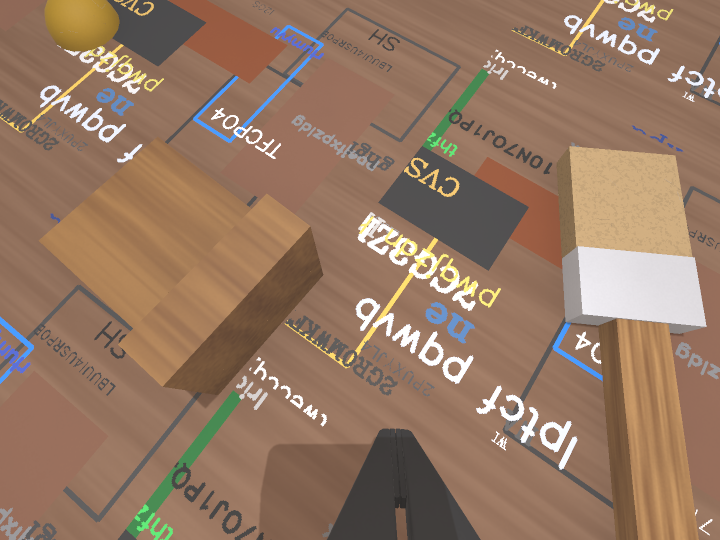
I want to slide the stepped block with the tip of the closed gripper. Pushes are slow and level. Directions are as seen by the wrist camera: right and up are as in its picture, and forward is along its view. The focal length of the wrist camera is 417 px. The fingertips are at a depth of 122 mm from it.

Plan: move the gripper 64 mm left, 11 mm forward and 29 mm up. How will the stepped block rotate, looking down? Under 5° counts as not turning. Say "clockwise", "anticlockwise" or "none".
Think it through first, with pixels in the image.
The push goes from (394, 433) to (191, 328).
In the image, it goes mostly left.
The center of mass is at (197, 267). Projected to the push's height, it's at (185, 256).
The push's line passes below the center of mass.
Pushing left, below the center of mass, turns it clockwise.
Answer: clockwise

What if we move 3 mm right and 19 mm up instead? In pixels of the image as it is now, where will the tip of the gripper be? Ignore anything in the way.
(403, 368)

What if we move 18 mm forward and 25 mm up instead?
(390, 336)

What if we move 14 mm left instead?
(346, 433)

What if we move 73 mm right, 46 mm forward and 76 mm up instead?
(566, 199)
